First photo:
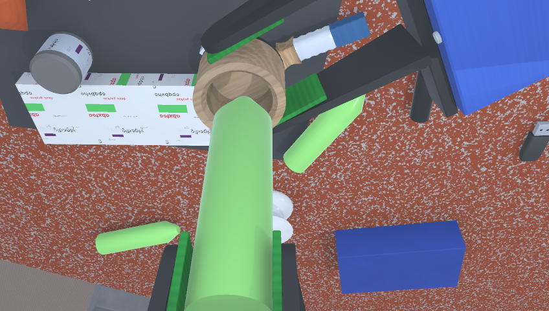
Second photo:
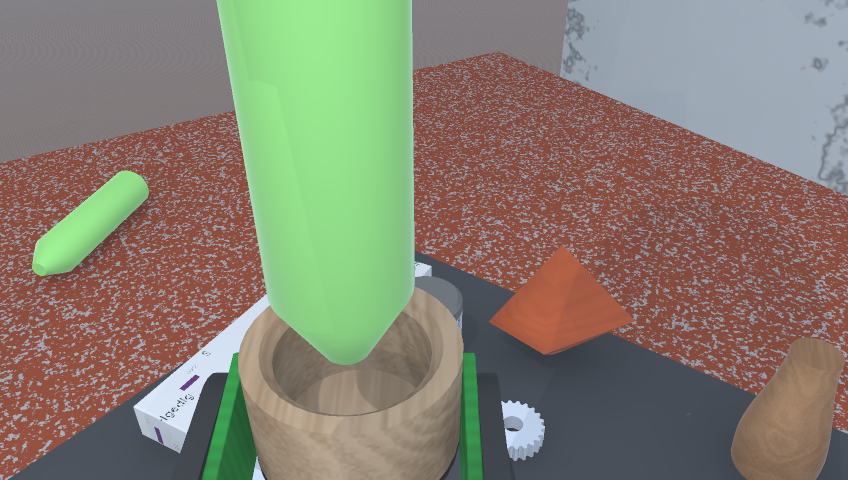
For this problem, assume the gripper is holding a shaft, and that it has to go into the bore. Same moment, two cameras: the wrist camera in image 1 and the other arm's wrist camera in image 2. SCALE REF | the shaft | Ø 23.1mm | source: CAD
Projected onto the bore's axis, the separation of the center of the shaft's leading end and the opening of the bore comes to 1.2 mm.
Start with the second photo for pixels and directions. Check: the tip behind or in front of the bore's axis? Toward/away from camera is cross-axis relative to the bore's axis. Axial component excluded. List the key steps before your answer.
The second photo: tip at (347, 347), bore at (352, 344)
The first photo: tip at (244, 103), bore at (239, 103)
Let g be the gap along the axis, d the offset away from the second photo's camera, and s the offset to the right in the second photo
s ≈ -0.8 mm
In the second photo it looks -0.5 mm out along the axis: 0.73 g + 0.69 d = -0.5
In the first photo it looks 2.0 mm across the axis (right is positive): -0.72 d - 0.69 s = 2.0
Solving: g = 1.2 mm, d = -2.0 mm
=> In front
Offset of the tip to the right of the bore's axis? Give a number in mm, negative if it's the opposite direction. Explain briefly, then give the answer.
Tip at (347, 347), bore at (352, 344)
Gap along the axis ≈ 1.2 mm
Pushed straight in, it lands at (347, 352)
Its miss has a component of 5.0 px to the left
Scale that way ≈ 5.89 px/mm
Offset = 5.0 / 5.89 = 0.8 mm
=> -0.8
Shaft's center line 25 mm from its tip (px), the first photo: (241, 144)
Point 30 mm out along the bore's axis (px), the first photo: (235, 152)
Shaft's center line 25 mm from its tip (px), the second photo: (336, 224)
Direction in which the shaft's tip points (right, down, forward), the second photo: [0.00, 0.82, 0.57]
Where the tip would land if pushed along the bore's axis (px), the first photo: (244, 102)
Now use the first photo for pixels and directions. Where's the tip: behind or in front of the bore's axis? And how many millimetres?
0.7 mm in front
